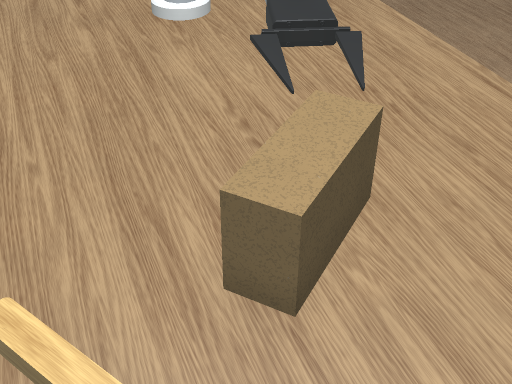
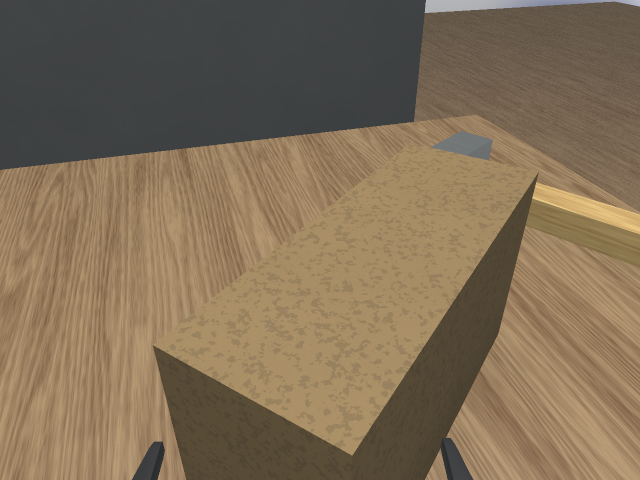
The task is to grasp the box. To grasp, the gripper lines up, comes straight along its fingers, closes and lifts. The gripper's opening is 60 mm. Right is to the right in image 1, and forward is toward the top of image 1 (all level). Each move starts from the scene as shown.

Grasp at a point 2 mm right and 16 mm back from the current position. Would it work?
No.

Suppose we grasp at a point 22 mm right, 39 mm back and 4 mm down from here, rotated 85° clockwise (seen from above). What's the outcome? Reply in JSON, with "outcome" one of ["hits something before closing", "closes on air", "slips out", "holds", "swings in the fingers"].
{"outcome": "slips out"}

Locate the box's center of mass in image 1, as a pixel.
(306, 193)

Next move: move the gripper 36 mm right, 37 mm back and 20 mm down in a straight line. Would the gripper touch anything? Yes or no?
Yes
